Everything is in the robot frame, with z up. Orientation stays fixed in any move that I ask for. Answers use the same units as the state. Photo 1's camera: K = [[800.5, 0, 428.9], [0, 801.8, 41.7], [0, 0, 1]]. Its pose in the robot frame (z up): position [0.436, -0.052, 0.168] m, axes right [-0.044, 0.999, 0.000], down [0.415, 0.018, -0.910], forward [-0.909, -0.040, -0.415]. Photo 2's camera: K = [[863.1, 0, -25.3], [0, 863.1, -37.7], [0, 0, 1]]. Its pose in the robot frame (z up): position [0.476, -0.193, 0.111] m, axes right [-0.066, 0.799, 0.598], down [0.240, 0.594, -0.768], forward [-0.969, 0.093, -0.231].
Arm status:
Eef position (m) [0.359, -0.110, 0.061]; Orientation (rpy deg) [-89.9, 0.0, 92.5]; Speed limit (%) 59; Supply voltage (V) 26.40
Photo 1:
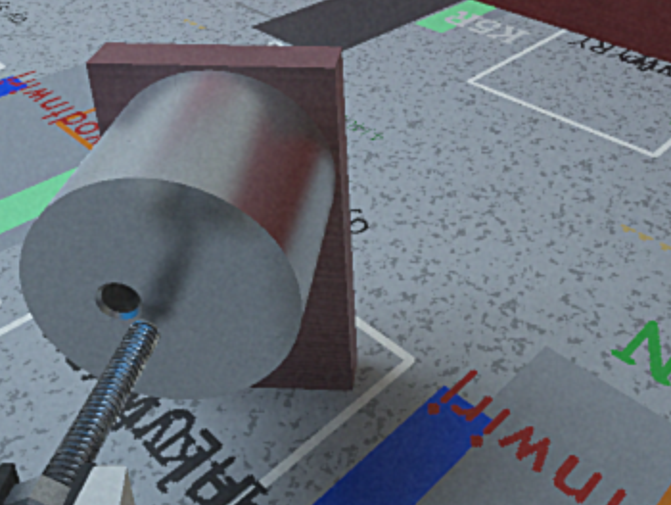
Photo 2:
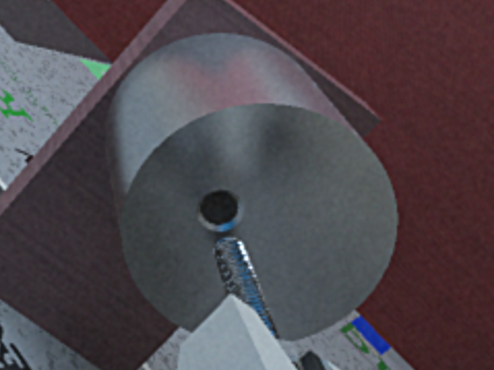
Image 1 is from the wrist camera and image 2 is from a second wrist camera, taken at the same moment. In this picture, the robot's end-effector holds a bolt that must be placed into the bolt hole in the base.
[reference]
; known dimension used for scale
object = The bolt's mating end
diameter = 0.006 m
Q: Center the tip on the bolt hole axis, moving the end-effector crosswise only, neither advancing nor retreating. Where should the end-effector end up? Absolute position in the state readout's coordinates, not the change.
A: [0.359, -0.115, 0.065]

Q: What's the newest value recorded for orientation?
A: [-89.9, 0.0, 92.5]
